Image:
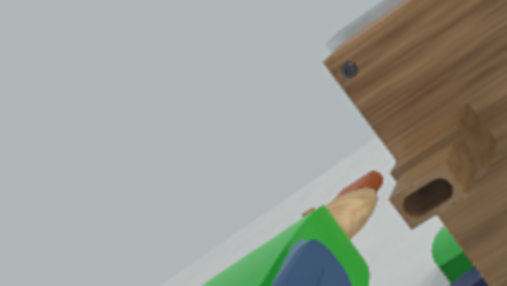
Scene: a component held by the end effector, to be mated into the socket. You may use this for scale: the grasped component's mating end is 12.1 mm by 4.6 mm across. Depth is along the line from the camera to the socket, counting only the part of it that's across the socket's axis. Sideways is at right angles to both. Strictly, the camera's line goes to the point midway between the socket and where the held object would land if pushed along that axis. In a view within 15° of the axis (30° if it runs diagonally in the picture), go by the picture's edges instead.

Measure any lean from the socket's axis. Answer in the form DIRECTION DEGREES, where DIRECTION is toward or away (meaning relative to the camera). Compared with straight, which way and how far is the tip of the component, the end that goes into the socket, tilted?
away 7

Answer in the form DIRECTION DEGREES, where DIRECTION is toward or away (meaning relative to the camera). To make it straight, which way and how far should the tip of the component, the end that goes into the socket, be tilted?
toward 7

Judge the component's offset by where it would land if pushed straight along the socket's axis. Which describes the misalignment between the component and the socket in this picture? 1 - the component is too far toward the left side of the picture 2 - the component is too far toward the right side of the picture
1

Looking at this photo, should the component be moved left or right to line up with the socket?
It should be moved right.

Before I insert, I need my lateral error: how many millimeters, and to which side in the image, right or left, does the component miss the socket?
15.0 mm, left
